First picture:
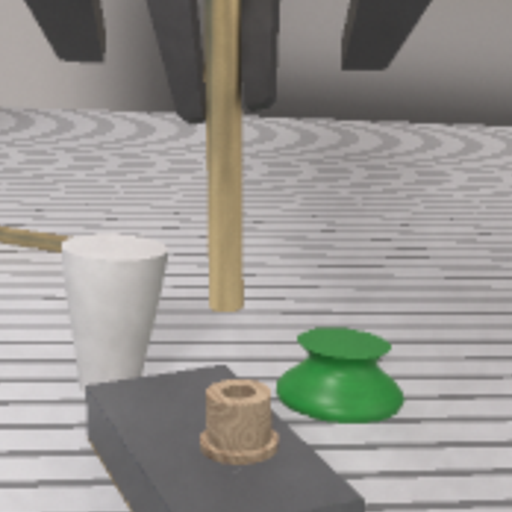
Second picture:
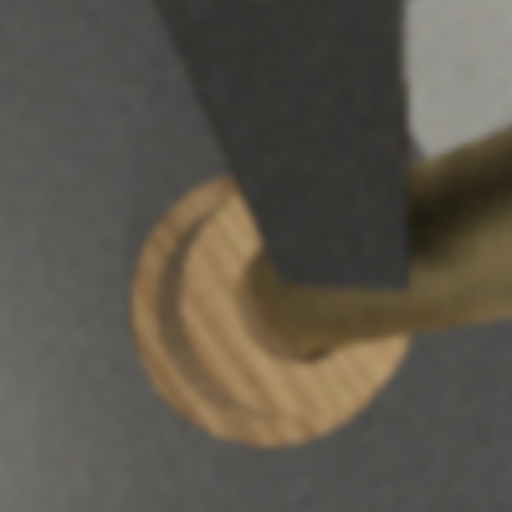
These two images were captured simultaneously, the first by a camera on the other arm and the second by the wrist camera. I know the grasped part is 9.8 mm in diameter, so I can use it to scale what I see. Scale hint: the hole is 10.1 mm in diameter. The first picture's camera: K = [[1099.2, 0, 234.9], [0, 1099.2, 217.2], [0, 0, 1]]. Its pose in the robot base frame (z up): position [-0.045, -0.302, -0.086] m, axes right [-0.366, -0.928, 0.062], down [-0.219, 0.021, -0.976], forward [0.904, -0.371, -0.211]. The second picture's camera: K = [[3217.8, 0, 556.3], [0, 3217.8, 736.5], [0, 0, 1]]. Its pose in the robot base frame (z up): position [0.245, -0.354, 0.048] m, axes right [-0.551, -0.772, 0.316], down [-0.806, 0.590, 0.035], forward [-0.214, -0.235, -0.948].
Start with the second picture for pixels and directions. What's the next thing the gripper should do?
Shift the grasped part 0.0033 m right. Then push it straight in.
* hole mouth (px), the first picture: (238, 391)
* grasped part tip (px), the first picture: (226, 306)
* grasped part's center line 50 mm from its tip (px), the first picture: (224, 131)
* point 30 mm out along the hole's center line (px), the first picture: (237, 292)
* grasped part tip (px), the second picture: (316, 282)
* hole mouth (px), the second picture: (298, 299)
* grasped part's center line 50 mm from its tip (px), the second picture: (478, 233)
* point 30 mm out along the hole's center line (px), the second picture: (374, 278)
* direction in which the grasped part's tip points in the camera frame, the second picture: [-0.25, -0.08, 0.96]
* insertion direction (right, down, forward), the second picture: [-0.25, -0.08, 0.96]
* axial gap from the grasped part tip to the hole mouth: 0.0256 m
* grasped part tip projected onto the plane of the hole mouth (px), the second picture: (257, 300)
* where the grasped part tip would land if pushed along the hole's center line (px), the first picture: (227, 390)
